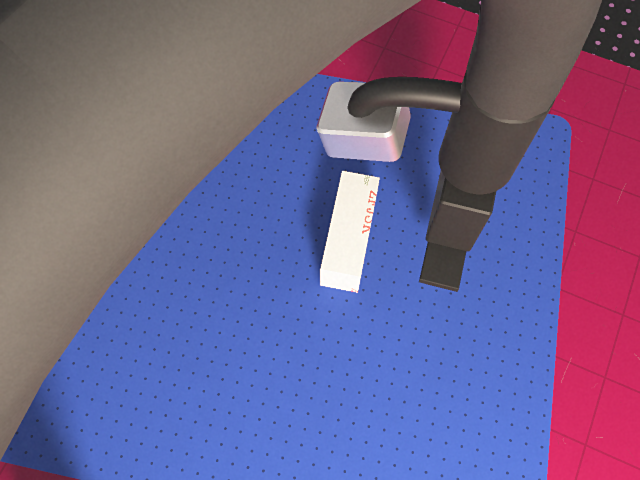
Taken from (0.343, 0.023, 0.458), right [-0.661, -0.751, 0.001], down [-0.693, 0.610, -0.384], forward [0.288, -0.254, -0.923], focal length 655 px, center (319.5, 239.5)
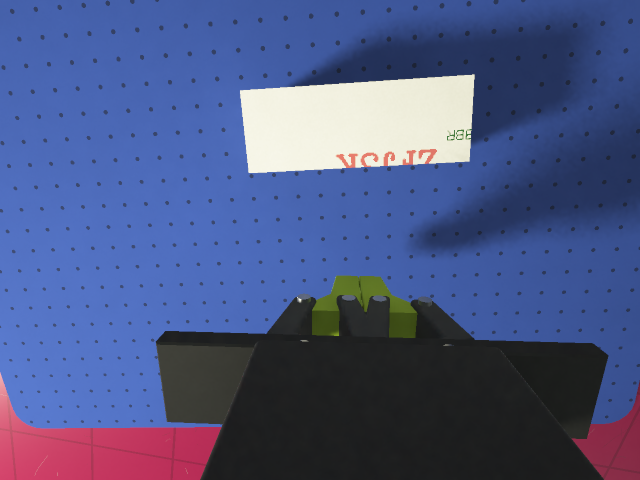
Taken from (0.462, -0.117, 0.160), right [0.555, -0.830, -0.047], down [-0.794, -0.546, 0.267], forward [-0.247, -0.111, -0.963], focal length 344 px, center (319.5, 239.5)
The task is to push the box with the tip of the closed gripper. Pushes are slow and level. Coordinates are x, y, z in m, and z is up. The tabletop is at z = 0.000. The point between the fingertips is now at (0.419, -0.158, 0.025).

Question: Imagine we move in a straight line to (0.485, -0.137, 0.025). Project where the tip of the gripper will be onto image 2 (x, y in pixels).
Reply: (416, 122)

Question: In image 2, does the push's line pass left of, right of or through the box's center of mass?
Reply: Right of it

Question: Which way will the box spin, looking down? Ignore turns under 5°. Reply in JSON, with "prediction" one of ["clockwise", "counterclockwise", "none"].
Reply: {"prediction": "counterclockwise"}
